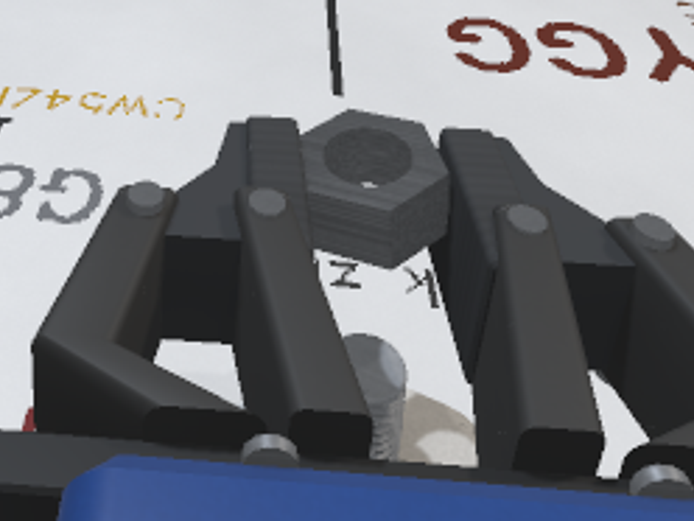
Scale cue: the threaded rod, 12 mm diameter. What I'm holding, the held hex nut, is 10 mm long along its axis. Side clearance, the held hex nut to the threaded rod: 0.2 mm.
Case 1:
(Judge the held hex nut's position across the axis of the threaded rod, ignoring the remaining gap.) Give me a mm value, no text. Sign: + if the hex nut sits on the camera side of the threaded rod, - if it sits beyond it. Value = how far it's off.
-5.7
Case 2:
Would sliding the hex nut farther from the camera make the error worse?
Yes
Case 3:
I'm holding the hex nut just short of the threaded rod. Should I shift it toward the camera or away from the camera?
I should shift it toward the camera.
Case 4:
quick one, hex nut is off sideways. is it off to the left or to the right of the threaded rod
to the left
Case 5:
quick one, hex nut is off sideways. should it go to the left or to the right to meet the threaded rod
to the right
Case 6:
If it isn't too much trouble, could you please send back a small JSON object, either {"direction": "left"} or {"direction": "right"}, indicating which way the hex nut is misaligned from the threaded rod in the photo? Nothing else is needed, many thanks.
{"direction": "left"}
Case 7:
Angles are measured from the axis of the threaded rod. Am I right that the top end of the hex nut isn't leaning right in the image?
Yes
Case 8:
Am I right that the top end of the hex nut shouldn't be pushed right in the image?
No
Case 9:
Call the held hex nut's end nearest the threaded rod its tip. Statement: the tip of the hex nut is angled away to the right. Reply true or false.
true
